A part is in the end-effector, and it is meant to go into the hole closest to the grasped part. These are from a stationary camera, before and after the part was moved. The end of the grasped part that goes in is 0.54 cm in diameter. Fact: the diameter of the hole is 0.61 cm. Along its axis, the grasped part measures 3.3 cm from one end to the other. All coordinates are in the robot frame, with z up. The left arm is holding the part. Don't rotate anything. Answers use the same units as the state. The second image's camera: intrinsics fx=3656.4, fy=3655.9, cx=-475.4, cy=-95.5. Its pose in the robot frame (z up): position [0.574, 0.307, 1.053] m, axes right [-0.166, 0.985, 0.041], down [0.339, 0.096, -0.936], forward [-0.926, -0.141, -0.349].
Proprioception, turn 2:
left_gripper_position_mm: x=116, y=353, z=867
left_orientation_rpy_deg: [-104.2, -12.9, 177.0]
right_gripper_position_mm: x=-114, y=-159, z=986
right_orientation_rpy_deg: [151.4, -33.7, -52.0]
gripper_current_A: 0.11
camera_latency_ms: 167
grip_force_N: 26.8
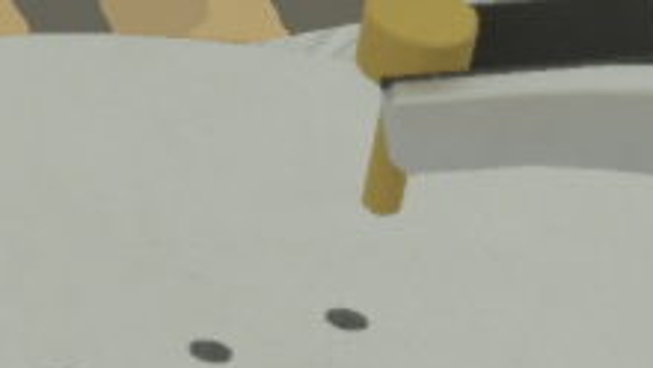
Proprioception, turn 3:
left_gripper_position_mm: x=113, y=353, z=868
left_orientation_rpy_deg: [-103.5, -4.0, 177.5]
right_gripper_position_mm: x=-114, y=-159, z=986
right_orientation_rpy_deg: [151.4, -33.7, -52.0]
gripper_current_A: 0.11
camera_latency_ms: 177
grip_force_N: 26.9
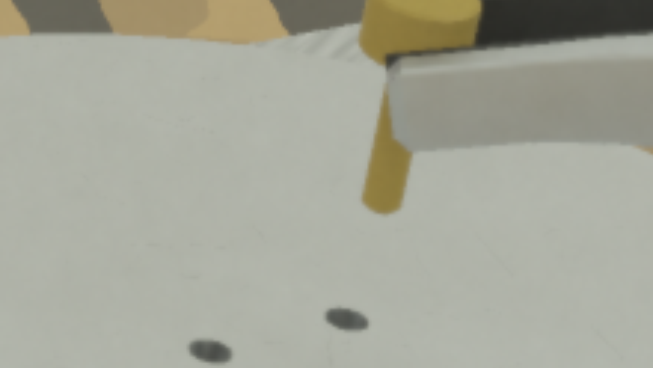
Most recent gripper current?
0.11 A
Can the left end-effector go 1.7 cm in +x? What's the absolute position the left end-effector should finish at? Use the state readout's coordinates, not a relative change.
x=130, y=353, z=868
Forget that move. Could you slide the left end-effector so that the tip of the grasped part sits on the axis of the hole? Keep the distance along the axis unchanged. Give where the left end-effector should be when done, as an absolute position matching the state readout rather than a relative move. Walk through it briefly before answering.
Now at x=113, y=353, z=868
Move by x=1, y=-1, z=0
x: 113 + 1 = 114
y: 353 - 1 = 352
z: 868 + 0 = 868
=> x=114, y=352, z=868
